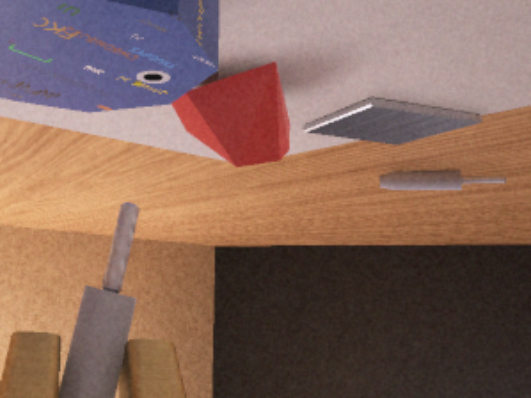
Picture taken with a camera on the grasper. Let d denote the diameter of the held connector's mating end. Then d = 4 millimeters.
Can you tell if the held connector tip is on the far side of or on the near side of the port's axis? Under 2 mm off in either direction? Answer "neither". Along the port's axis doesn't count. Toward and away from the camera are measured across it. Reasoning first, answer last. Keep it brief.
Tip at (131, 204), port at (153, 77)
Gap along the axis ≈ 29.6 mm
Pushed straight in, it lands at (139, 71)
Its miss has a component of 5.5 px to the near side
Scale that way ≈ 1.74 px/mm
Offset = 5.5 / 1.74 = 3.2 mm
Answer: near side
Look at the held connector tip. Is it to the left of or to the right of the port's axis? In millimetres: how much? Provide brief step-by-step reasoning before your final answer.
Tip at (131, 204), port at (153, 77)
Gap along the axis ≈ 29.6 mm
Pushed straight in, it lands at (139, 71)
Its miss has a component of 14.4 px left
Scale that way ≈ 4.5 px/mm
Offset = 14.4 / 4.5 = 3.2 mm
Answer: left, 3.2 mm
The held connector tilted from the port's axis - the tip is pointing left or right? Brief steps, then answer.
Tip at (131, 204)
30 mm back along its center line: (95, 354)
If it were straight, that would be at (121, 358)
The difference has a component of 25.5 px left
At about 5.19 px/mm, that's 25.5 / 5.19 = 4.9 mm
Its tail end leans asin(4.9 / 30) = 9° that way, so its tip points right
Answer: right
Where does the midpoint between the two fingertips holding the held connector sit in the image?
(90, 350)
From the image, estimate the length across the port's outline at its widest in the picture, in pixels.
20 px
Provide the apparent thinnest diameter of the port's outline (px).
7 px
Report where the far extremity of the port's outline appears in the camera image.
(152, 80)
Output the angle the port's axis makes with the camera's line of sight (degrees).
68°
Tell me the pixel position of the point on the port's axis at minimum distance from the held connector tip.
(146, 207)
